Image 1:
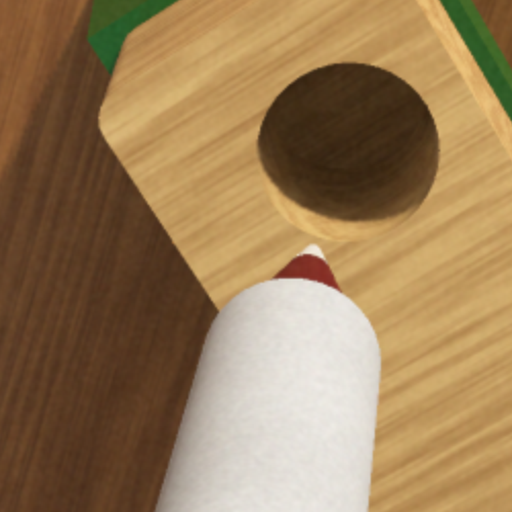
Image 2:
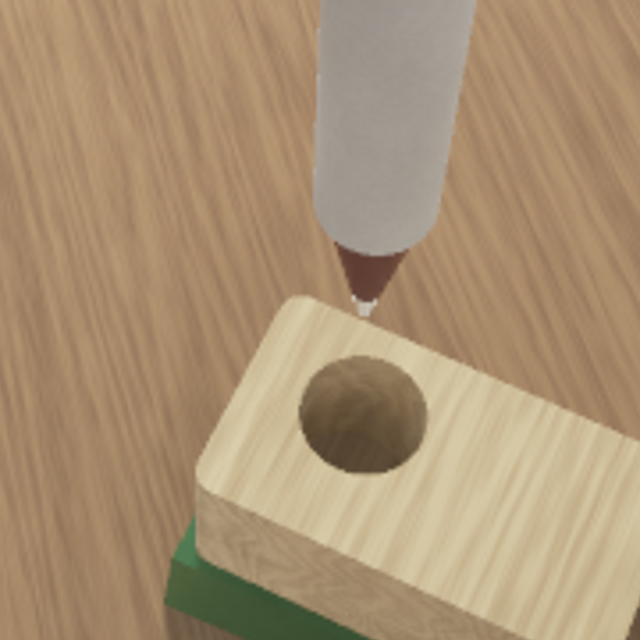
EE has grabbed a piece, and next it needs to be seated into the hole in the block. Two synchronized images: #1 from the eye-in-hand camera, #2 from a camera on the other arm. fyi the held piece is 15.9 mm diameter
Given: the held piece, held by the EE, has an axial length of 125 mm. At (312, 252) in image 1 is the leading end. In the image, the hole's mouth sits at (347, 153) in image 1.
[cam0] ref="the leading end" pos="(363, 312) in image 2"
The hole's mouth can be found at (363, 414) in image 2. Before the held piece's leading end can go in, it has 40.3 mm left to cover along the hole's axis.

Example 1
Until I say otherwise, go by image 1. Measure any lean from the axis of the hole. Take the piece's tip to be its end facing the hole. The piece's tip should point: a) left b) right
a
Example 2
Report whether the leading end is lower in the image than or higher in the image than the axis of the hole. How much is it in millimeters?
0.4 mm higher
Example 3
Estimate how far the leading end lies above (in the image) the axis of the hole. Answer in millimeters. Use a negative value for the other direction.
+0.4
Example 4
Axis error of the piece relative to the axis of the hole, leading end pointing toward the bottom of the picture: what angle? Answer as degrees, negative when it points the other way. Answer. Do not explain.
0
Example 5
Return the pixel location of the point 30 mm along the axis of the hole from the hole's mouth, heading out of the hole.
(350, 227)
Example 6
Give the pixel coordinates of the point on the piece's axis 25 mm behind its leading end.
(297, 333)
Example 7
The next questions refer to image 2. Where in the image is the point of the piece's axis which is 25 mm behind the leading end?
(372, 229)
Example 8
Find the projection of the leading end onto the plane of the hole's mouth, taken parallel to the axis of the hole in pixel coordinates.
(341, 423)
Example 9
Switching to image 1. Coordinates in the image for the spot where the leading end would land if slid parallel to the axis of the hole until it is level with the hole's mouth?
(313, 149)
